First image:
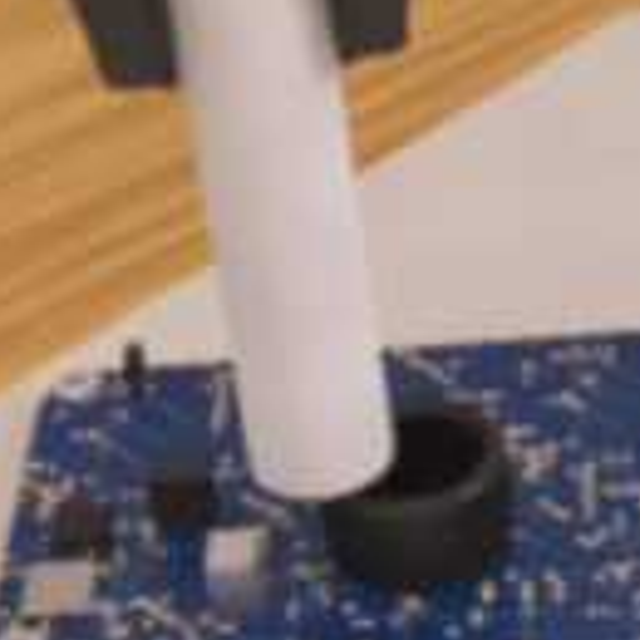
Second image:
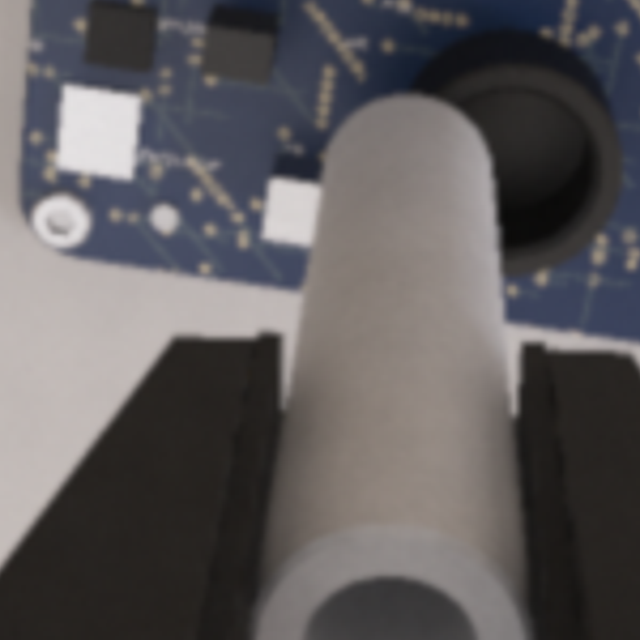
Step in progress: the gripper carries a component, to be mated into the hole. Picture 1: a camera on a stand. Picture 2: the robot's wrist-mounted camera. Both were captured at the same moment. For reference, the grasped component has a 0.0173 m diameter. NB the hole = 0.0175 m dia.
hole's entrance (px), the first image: (409, 451)
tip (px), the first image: (321, 454)
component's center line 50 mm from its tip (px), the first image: (264, 99)
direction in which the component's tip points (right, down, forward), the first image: [0.07, 0.84, 0.54]
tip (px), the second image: (407, 176)
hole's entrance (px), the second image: (509, 174)
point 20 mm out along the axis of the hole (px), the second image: (517, 250)
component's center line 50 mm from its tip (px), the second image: (399, 390)
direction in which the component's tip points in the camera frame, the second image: [0.04, -0.42, 0.91]
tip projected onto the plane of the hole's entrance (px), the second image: (407, 171)
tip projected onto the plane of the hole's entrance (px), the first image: (323, 464)
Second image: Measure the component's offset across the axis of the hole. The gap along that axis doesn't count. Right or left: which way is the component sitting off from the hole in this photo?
left
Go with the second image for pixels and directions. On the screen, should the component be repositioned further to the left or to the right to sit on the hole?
It should be repositioned further to the right.
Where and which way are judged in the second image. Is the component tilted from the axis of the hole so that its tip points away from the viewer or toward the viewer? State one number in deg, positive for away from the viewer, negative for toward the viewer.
1
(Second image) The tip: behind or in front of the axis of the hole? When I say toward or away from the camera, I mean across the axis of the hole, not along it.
in front
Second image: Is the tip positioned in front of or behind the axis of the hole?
in front
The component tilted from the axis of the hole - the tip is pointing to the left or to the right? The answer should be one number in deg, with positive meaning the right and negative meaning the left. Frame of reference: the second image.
0
